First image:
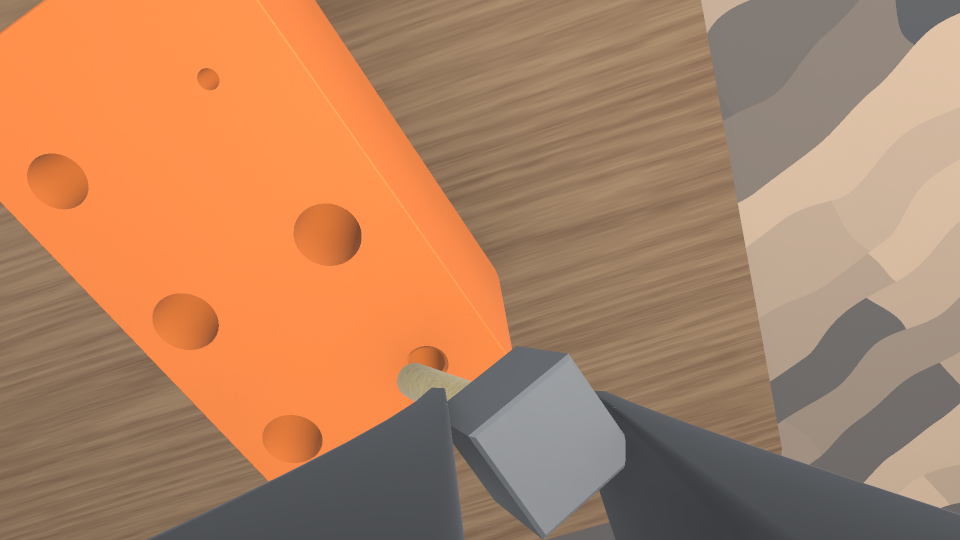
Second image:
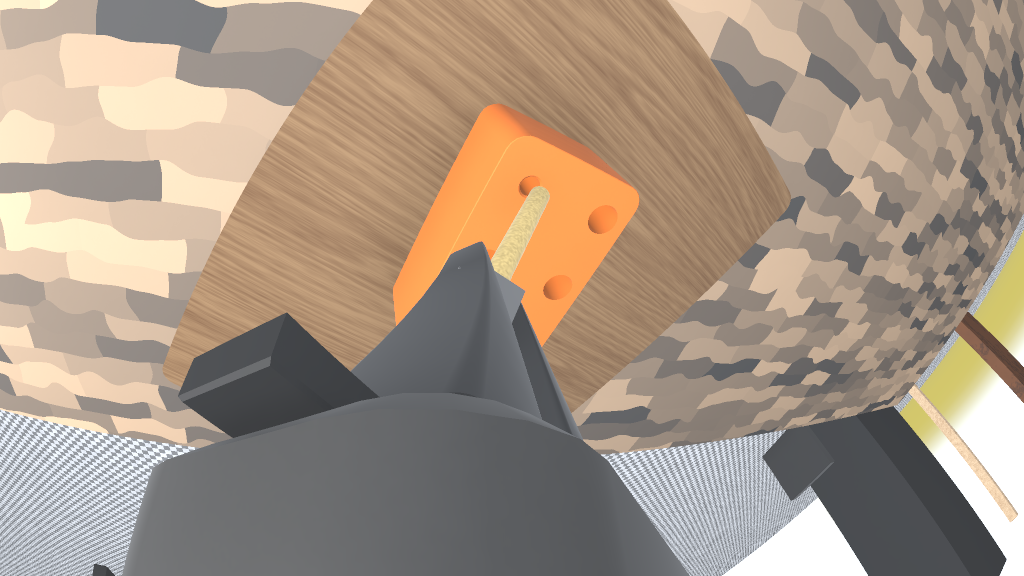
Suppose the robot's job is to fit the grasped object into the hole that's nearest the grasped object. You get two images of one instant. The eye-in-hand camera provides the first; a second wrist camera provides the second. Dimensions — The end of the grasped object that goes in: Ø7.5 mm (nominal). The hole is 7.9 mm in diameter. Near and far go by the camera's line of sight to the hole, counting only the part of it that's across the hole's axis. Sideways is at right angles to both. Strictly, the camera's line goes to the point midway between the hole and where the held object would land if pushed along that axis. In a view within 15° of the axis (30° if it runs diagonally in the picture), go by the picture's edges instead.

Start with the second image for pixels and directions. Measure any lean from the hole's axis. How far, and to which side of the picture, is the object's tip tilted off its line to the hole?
26° to the right
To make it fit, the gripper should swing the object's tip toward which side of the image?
Left
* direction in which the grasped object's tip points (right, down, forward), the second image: [0.27, -0.59, 0.76]
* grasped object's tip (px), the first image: (414, 380)
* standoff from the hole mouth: 4.3 mm
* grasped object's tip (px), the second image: (539, 195)
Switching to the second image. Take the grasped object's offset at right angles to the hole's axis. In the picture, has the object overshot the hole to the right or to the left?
It has overshot to the right.
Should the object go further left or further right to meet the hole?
left
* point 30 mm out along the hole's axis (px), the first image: (425, 453)
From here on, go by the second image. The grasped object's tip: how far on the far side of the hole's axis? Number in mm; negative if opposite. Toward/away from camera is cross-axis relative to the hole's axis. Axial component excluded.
2.7
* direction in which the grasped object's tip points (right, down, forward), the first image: [-0.28, 0.05, 0.96]
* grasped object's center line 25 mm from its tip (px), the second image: (522, 228)
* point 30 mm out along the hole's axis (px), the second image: (557, 225)
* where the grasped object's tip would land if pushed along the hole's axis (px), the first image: (414, 369)
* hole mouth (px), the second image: (530, 187)
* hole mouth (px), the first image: (426, 364)
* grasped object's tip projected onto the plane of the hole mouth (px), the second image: (536, 190)
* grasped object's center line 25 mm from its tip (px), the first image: (442, 393)
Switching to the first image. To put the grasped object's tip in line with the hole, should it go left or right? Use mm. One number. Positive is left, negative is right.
-2.6
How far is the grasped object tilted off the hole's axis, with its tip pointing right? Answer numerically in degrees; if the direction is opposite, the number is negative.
-12
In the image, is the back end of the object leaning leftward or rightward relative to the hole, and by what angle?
Rightward, 12°
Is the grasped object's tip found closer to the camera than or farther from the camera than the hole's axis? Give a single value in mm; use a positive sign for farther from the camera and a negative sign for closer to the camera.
1.3
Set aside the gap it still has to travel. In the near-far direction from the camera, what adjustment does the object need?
Move it nearer the camera.
